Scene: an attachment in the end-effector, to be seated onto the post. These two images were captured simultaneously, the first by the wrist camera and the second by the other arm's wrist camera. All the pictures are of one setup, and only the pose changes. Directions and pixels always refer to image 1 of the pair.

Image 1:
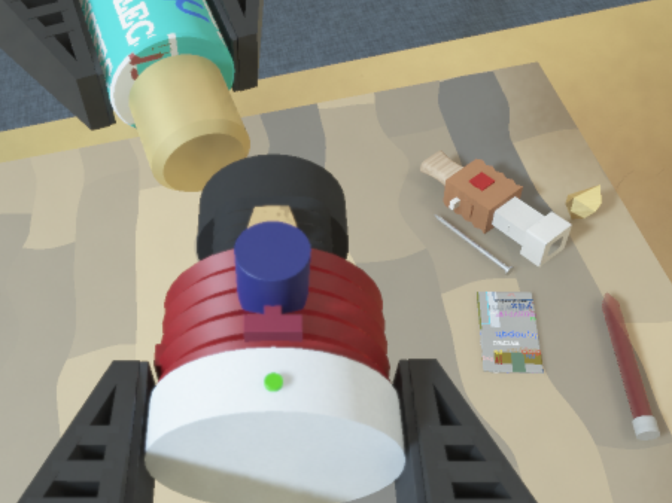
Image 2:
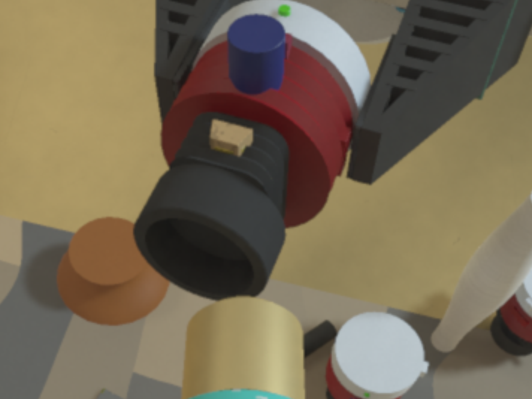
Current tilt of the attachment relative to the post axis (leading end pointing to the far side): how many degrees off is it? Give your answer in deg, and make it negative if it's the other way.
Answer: 11

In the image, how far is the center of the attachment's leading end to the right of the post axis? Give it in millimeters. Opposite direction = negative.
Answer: 9.5

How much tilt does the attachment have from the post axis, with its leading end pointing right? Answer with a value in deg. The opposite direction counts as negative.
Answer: 17

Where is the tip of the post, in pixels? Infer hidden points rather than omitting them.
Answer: (204, 164)

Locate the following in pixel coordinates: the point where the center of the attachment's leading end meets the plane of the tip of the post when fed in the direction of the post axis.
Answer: (246, 148)

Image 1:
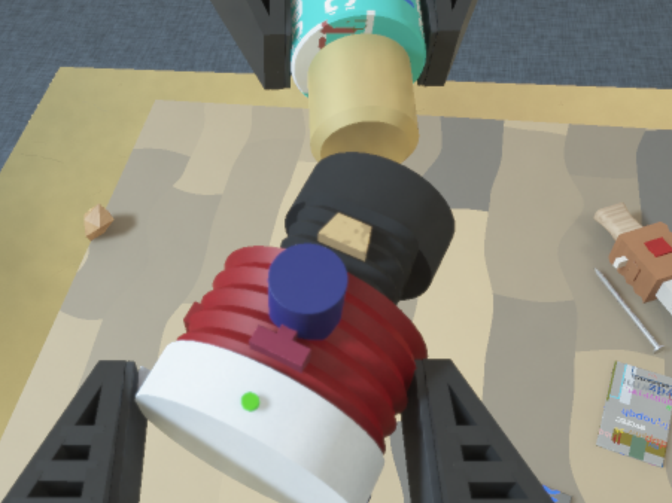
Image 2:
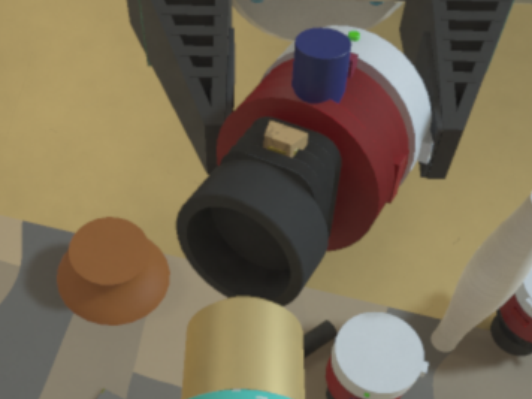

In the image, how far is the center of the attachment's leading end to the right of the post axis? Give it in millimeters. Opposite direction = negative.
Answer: 2.2

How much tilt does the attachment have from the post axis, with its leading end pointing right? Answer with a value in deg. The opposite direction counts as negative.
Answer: 27

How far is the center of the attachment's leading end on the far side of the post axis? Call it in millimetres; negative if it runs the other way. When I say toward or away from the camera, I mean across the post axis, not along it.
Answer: -2.6

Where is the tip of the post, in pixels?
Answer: (364, 150)

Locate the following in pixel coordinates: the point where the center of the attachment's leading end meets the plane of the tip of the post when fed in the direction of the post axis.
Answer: (375, 141)

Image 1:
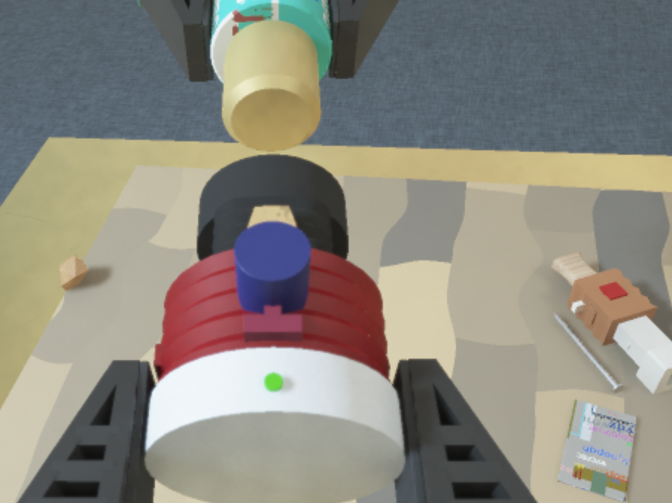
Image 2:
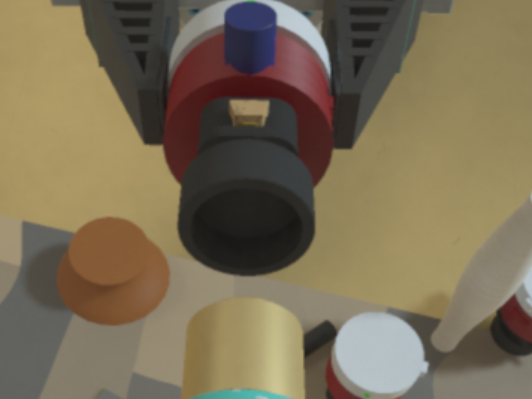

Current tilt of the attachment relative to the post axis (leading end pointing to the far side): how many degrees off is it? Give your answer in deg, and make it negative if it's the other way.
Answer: 0

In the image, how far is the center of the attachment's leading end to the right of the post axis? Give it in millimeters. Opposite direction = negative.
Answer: 0.0

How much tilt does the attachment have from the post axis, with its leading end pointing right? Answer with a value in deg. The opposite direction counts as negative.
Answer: 0

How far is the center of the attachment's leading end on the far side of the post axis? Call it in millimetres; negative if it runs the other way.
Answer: 0.0

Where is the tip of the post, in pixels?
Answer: (271, 121)

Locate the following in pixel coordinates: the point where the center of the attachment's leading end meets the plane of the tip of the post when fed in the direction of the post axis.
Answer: (271, 121)

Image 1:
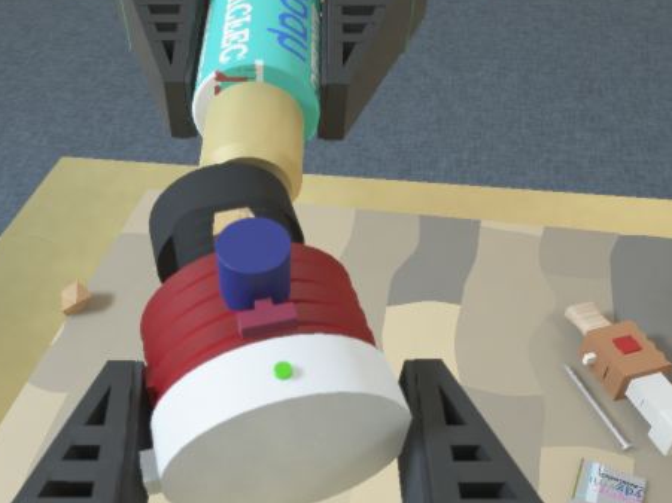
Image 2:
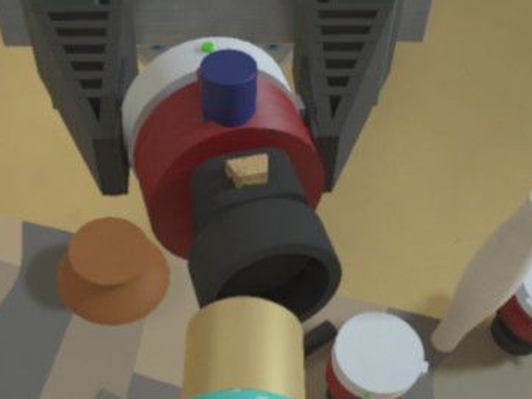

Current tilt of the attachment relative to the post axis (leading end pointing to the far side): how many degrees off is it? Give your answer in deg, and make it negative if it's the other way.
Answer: 4

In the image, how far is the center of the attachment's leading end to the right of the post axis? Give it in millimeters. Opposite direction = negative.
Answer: -5.3

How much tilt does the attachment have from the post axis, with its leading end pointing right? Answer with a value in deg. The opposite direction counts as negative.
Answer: -16

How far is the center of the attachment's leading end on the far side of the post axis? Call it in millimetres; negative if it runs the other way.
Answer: 0.7

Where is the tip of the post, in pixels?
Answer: (249, 188)

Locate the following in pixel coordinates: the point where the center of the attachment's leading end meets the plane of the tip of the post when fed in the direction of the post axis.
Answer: (223, 188)
